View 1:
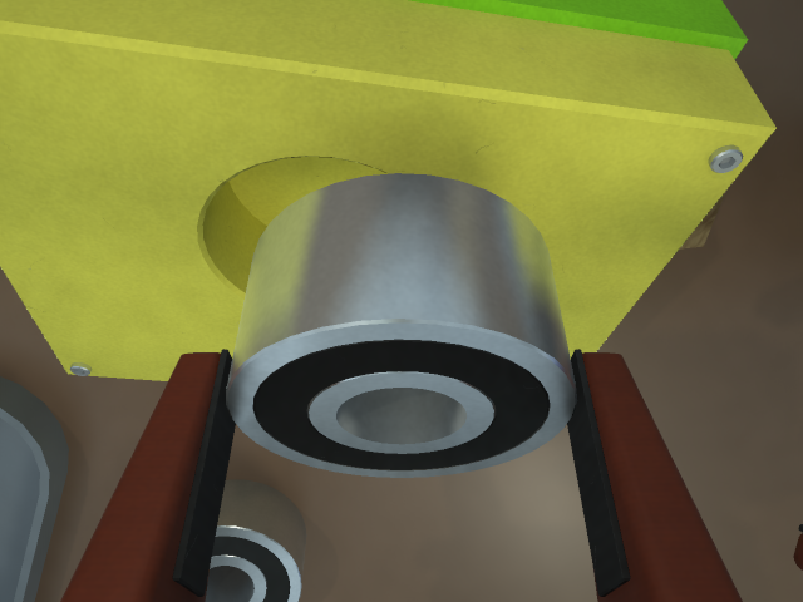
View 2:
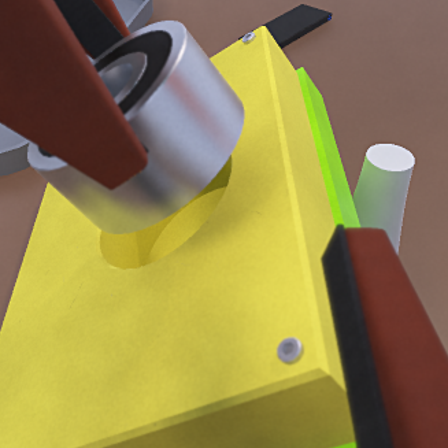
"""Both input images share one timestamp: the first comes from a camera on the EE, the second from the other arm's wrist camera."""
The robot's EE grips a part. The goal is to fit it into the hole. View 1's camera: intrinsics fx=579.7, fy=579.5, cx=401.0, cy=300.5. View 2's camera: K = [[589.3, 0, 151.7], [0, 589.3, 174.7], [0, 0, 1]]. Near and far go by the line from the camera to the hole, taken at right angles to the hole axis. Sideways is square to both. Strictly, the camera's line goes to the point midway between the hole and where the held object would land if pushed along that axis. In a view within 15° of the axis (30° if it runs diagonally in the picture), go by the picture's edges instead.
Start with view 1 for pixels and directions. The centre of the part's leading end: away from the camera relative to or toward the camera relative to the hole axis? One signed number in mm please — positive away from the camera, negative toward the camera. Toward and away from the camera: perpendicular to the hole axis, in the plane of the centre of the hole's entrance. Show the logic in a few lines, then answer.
View 1: leading end at (401, 286), hole at (325, 254)
View 2: leading end at (162, 157), hole at (160, 198)
Let g be the gap along the axis, d the offset away from view 1's camera, and s the offset to the right in view 1
s ≈ 13.1 mm
In view 1 it looks 3.5 mm out along the axis: 0.76 g + 0.65 d - 0.05 s = 3.5
In view 2 it looks 7.1 mm across the axis (right is positive): -0.89 d - 0.45 s = 7.1
Solving: g = 18.0 mm, d = -14.6 mm
So: -14.6
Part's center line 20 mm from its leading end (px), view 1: (401, 406)
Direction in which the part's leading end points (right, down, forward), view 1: [0.00, -0.80, 0.60]
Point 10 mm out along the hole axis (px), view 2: (137, 175)
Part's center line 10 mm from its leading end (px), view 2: (136, 128)
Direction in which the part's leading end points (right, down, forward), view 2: [0.61, 0.64, 0.47]
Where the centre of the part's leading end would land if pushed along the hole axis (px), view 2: (206, 205)
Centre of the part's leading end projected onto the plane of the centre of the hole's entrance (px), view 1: (401, 202)
